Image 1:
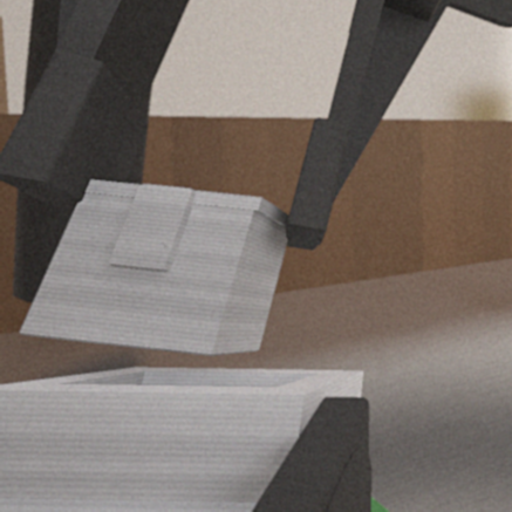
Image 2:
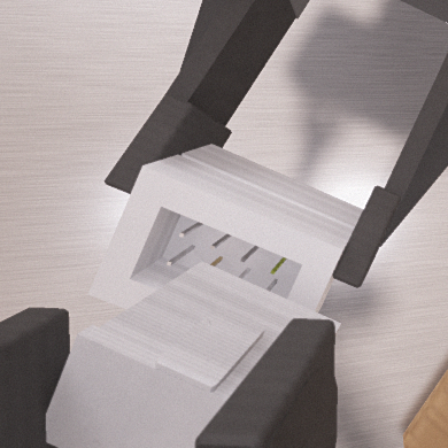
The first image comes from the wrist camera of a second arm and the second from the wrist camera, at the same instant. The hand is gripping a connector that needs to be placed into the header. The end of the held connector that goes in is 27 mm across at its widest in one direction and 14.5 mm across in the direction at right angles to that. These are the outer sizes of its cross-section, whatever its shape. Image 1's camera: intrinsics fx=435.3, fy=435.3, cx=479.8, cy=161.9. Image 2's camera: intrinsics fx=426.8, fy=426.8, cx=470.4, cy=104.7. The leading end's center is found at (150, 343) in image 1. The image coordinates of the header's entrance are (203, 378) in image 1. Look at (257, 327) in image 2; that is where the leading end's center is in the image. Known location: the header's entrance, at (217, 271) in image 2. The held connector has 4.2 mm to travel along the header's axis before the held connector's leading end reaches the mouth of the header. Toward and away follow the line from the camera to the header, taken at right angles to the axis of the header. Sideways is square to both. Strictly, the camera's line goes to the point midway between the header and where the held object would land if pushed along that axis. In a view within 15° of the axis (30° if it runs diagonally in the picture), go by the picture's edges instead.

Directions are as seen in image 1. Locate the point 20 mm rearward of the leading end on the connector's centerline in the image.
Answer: (194, 217)

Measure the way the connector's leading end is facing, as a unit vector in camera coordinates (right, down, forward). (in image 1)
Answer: [-0.10, 0.93, -0.36]

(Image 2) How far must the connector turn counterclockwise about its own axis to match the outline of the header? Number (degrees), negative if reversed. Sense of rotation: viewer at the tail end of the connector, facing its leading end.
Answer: -1.2

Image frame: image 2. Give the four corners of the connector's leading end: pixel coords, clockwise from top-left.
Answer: (202, 260), (342, 322), (310, 393), (173, 332)

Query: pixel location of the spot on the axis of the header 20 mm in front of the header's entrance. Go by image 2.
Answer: (139, 339)

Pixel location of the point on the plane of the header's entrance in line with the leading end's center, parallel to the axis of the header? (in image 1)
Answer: (142, 374)

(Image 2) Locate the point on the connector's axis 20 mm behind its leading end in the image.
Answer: (176, 415)

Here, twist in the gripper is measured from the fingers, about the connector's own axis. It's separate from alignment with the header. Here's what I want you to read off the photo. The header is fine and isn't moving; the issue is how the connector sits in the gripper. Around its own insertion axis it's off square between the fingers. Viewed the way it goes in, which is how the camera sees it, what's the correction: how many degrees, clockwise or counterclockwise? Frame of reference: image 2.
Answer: 22.5 degrees counterclockwise

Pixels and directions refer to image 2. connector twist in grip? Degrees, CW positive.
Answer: +22.5°

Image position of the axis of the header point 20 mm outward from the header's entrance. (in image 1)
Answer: (232, 237)

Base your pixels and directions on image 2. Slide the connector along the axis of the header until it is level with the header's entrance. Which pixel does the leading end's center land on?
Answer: (267, 314)

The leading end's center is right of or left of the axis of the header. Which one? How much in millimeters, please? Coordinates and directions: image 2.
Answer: Right, 12 mm

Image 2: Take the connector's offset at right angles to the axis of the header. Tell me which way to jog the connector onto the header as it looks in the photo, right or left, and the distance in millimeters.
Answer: Left, 12 millimeters

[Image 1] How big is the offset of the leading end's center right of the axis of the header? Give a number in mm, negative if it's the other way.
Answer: -8
